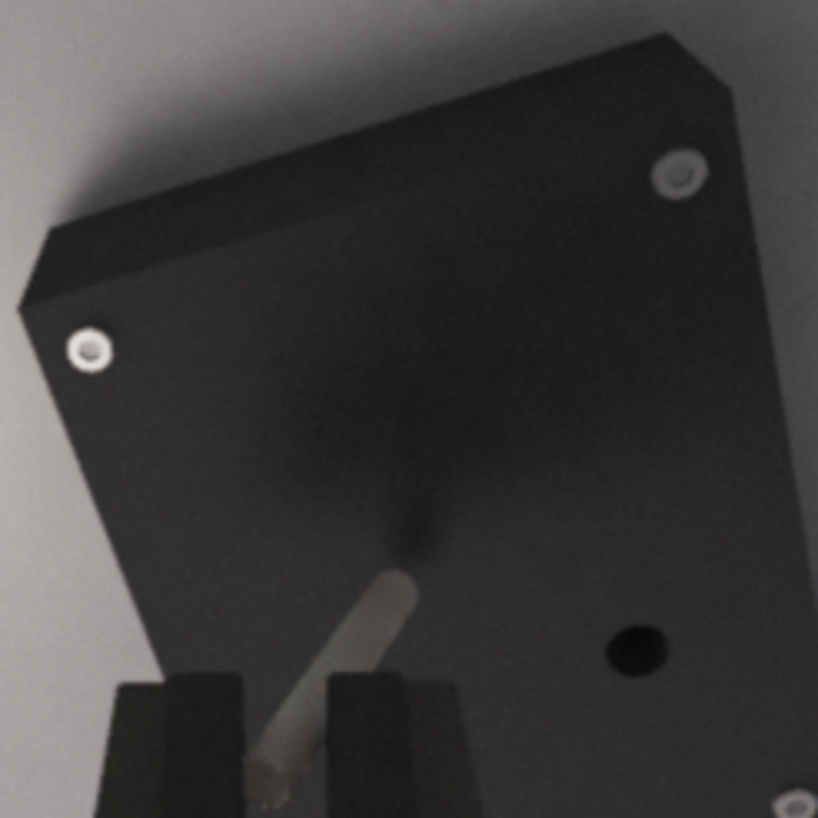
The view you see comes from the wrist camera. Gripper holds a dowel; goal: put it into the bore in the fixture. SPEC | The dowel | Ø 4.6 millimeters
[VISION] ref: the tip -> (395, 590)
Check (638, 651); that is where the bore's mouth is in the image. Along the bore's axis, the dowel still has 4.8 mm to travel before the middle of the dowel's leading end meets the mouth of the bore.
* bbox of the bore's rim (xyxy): [605, 624, 670, 677]
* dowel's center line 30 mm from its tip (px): (285, 750)
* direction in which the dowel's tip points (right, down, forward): [0.43, -0.42, 0.80]
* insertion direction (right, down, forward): [0.07, -0.49, 0.87]
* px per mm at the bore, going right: 10.2
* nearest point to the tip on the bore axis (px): (647, 677)
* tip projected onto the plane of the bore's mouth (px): (392, 566)
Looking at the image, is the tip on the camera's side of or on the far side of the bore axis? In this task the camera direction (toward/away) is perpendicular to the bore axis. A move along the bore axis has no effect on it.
camera's side
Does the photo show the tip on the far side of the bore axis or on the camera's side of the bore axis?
camera's side
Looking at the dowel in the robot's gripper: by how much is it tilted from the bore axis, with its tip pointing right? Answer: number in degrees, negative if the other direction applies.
20
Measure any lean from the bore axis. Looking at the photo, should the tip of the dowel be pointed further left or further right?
It should be pointed further left.
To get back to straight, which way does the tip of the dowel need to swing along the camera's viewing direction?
Toward the camera
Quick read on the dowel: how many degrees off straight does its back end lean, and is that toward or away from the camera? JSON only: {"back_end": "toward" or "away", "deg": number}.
{"back_end": "toward", "deg": 9}
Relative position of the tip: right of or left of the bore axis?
left
